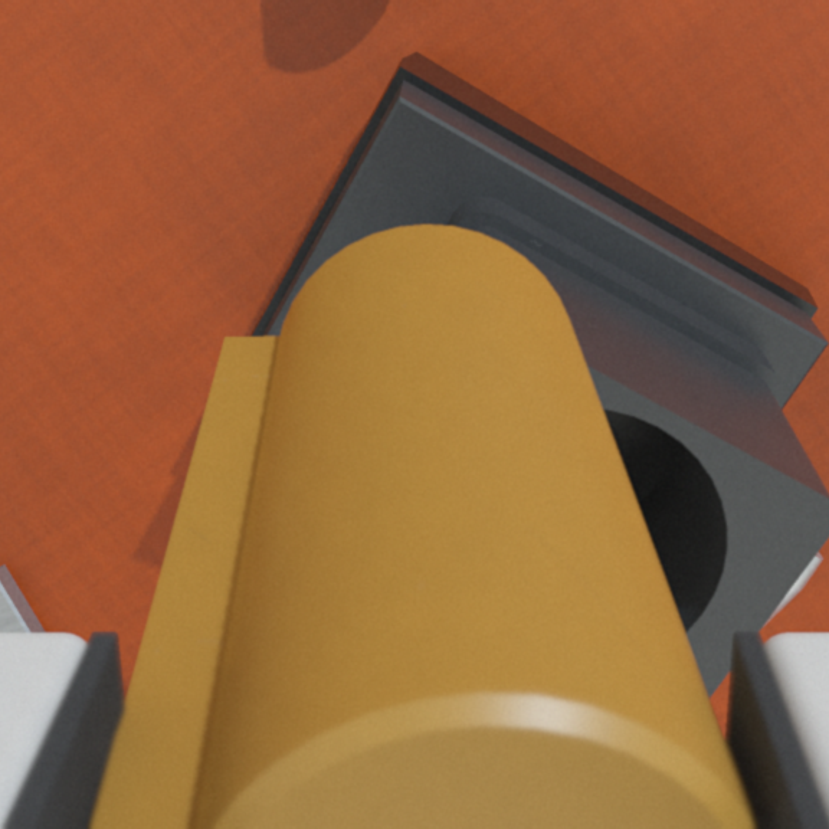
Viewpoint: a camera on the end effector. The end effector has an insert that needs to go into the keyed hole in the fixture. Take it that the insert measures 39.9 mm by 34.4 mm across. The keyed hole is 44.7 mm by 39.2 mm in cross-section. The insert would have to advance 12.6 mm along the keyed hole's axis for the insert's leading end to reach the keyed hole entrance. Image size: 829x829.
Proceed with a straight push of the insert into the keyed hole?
No. Swing the insert's rear end 3° left, pivoting on its tip. Roll it 30° clockwise, as seen from its rear end. Move the insert 17 mm right and 31 mm to the far side. Then guide it straight in.
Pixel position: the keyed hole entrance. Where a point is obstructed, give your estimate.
[577, 547]
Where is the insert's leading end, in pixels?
[426, 366]
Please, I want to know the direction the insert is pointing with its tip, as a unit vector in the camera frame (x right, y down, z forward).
[-0.05, -0.39, 0.92]
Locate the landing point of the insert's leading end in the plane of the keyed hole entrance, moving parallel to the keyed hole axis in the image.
[428, 332]
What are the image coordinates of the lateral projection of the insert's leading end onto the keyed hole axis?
[585, 594]
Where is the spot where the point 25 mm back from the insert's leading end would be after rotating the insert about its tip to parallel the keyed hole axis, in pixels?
[421, 451]
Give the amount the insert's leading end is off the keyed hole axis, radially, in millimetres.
35
